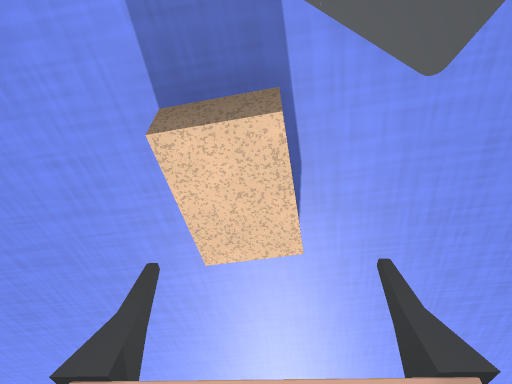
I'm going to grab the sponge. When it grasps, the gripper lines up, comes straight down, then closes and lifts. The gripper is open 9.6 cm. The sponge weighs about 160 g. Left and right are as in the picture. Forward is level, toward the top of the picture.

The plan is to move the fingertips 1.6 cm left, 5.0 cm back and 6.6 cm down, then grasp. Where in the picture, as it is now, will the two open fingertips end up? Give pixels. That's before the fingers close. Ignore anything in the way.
[171, 233] and [309, 230]

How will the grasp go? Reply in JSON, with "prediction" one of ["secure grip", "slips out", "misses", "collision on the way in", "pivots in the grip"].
{"prediction": "secure grip"}

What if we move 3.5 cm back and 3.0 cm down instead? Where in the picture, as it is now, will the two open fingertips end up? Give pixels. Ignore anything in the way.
[182, 261] and [348, 258]

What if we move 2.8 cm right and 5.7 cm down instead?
[230, 185] and [398, 181]

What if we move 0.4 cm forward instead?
[157, 260] and [379, 256]

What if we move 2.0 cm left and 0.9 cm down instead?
[120, 249] and [328, 245]
